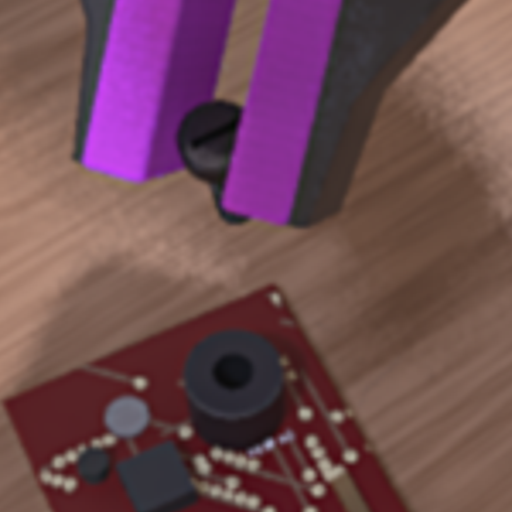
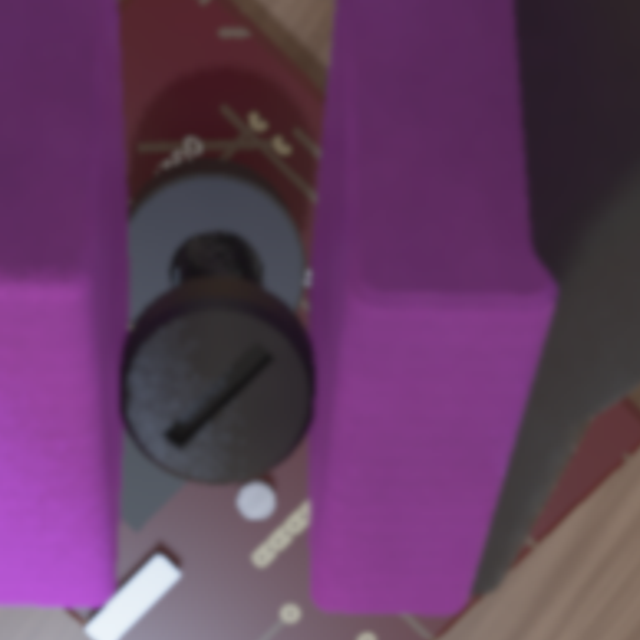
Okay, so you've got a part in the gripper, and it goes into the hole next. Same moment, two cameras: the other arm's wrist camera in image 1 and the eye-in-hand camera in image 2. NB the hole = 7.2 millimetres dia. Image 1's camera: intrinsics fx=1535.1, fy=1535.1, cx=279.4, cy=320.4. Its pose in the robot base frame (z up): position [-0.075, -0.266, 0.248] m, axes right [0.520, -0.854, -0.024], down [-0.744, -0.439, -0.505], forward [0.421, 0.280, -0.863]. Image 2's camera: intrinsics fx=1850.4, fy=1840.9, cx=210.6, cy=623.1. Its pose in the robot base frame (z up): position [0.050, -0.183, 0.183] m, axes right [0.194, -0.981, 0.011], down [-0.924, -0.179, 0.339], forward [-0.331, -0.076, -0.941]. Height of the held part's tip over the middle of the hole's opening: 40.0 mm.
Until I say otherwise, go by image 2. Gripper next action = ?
Tilt the part's tail end 8.7° toward the top of the picture, pivoting on its leading end. Shift the part 6.4 mm toward the bottom of the picture. Then guide it straight in.
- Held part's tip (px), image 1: (236, 208)
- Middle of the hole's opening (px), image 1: (233, 371)
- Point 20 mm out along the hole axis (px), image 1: (226, 311)
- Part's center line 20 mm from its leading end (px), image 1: (219, 143)
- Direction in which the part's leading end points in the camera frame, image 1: [0.10, 0.38, 0.92]
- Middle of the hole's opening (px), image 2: (209, 272)
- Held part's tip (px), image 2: (219, 271)
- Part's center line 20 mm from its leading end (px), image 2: (217, 379)
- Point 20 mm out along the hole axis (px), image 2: (212, 313)
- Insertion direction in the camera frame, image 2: [-0.01, -0.34, 0.94]
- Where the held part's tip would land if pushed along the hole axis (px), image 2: (212, 198)
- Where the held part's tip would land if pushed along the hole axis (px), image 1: (248, 340)
